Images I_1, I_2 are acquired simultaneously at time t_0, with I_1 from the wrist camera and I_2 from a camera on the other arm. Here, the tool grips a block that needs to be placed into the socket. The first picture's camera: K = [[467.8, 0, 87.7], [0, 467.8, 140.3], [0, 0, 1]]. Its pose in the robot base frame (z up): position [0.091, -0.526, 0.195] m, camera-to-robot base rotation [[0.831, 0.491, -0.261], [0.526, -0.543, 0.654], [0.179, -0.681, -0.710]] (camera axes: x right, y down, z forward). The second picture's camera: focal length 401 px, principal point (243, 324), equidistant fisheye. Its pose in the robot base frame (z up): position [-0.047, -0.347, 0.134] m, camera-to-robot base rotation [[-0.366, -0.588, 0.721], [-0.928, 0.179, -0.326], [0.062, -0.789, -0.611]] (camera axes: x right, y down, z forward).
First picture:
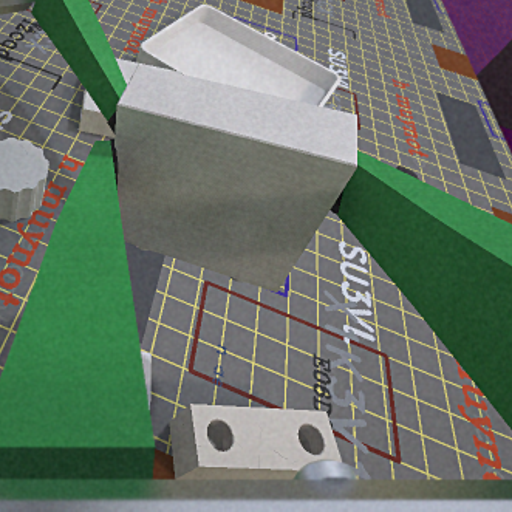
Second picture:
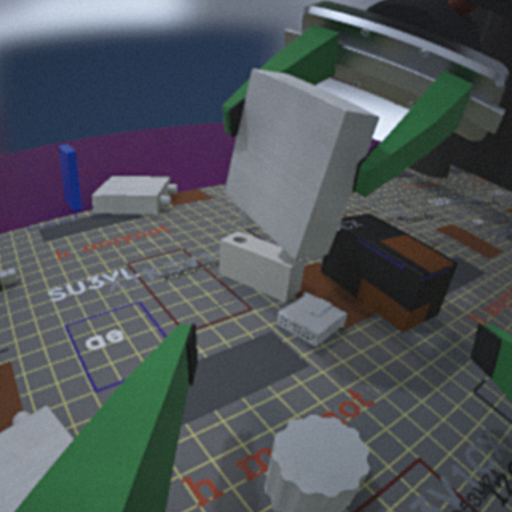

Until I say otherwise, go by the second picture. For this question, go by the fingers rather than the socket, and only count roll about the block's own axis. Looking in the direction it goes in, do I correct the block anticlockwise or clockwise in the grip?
anticlockwise
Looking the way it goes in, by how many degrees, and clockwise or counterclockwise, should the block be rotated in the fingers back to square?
It should be rotated 21° counterclockwise back to square.
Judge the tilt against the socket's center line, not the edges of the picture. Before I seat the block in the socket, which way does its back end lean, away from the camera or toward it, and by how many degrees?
Toward the camera, by 5 degrees.
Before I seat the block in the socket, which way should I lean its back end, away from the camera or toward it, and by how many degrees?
Away from the camera, by 5 degrees.
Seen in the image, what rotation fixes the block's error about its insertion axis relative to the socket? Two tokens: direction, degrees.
anticlockwise 21
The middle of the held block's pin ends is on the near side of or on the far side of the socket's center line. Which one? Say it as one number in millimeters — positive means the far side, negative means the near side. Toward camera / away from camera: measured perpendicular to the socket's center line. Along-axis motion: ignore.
-56.3
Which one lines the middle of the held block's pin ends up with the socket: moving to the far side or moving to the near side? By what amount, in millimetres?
56.3 mm to the far side
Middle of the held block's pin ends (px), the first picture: (190, 255)
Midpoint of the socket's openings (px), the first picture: (266, 437)
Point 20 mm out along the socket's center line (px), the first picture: (295, 422)
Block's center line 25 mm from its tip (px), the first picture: (203, 214)
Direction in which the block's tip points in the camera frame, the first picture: [0.00, 0.69, 0.72]
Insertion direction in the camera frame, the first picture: [-0.18, 0.68, 0.71]
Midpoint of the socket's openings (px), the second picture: (262, 247)
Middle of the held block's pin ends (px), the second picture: (267, 238)
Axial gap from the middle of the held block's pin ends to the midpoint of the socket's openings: 32.8 mm
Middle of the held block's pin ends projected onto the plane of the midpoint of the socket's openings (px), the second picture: (261, 299)
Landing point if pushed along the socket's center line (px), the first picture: (163, 297)
